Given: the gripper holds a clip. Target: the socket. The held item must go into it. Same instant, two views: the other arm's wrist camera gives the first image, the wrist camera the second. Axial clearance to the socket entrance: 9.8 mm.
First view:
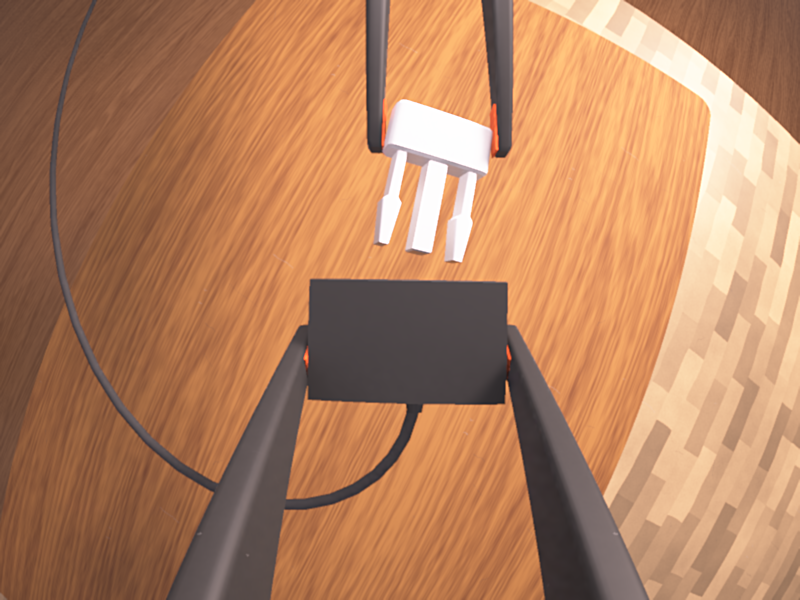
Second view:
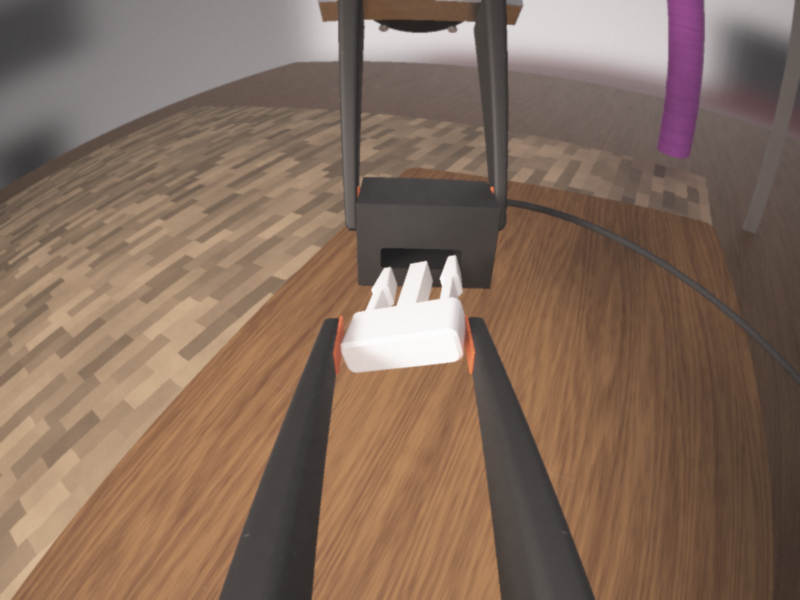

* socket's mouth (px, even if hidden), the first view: (416, 286)
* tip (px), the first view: (417, 253)
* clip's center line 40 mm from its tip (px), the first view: (441, 130)
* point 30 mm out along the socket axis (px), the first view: (418, 187)
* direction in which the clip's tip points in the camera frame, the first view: [-0.19, 0.98, -0.05]
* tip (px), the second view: (421, 271)
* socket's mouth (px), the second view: (420, 258)
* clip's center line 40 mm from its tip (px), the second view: (401, 345)
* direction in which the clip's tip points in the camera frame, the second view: [0.16, -0.54, 0.83]
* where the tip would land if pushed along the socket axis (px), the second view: (420, 258)
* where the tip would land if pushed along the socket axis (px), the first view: (416, 286)

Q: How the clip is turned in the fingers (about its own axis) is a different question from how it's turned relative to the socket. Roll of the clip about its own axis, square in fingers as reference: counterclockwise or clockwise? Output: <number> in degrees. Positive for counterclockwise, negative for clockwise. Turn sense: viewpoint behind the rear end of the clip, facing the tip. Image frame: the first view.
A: 16.4

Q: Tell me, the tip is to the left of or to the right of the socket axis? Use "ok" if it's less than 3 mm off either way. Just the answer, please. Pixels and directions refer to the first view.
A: ok

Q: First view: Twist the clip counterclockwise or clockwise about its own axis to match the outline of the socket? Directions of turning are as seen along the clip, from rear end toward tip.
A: clockwise

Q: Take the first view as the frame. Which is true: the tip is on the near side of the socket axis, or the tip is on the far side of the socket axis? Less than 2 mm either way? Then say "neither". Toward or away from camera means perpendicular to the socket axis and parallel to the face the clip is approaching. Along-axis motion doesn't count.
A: neither

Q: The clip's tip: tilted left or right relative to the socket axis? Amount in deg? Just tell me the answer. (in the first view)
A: left, 10.0 deg
